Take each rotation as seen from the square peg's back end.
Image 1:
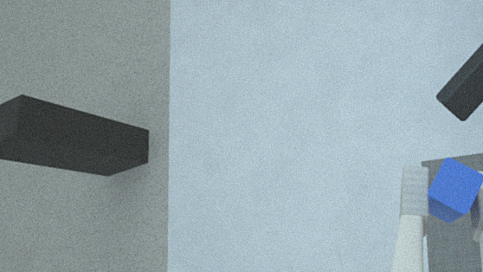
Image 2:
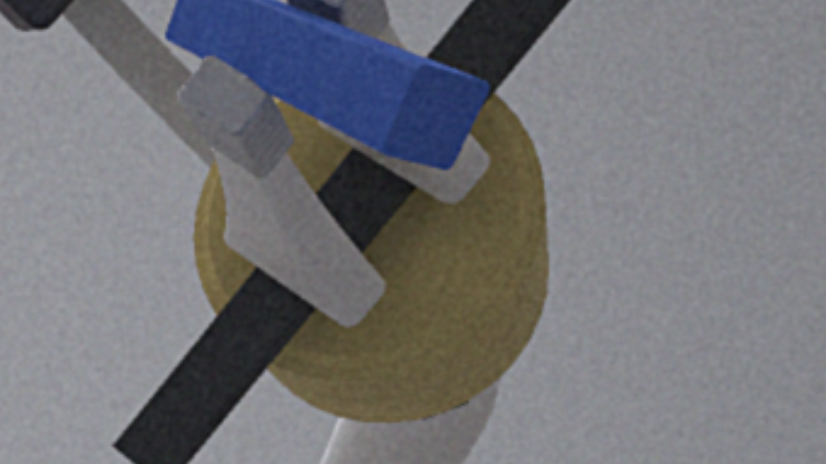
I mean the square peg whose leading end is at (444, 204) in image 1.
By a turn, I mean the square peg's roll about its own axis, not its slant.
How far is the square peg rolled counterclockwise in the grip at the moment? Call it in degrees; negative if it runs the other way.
-24

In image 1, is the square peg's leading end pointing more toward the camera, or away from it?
away
